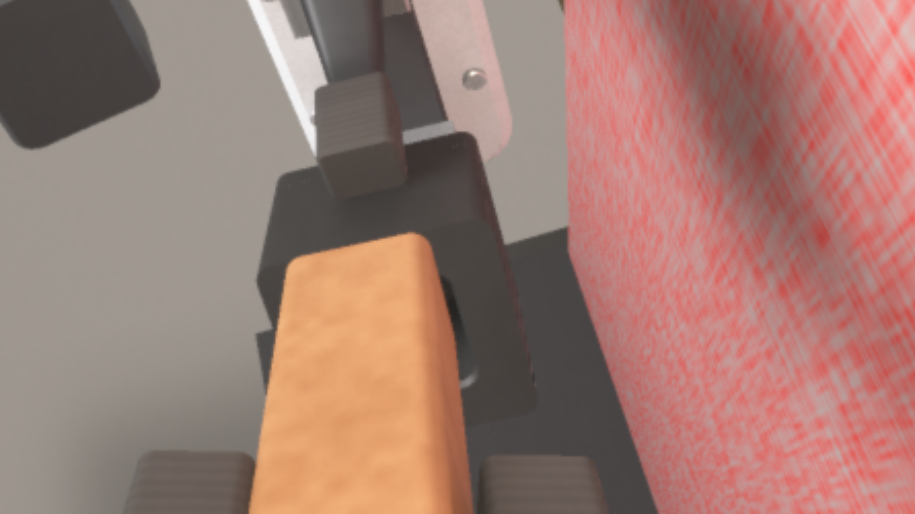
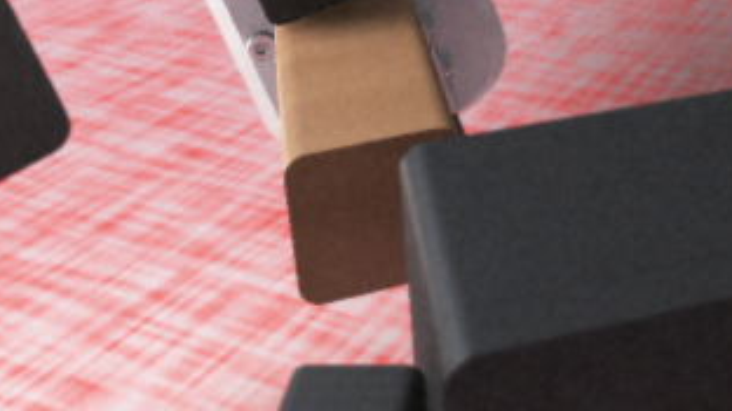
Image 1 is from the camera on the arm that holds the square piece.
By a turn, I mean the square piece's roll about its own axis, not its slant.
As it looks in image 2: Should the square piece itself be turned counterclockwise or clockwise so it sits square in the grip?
counterclockwise

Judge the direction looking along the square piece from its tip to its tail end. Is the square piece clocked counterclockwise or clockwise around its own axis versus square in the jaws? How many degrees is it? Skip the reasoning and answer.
clockwise, 15°
